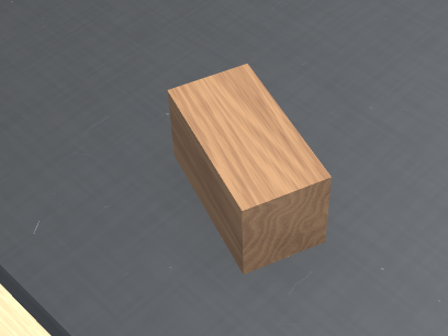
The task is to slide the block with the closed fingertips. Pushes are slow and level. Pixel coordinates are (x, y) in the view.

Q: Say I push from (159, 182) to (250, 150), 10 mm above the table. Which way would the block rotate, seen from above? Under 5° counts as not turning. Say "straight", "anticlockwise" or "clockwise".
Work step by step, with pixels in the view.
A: In the view, it goes mostly right.
The center of mass is at (245, 165). Projected to the push's height, it's at (245, 186).
The push's line passes above the center of mass.
Pushing right, above the center of mass, turns it clockwise.
Answer: clockwise
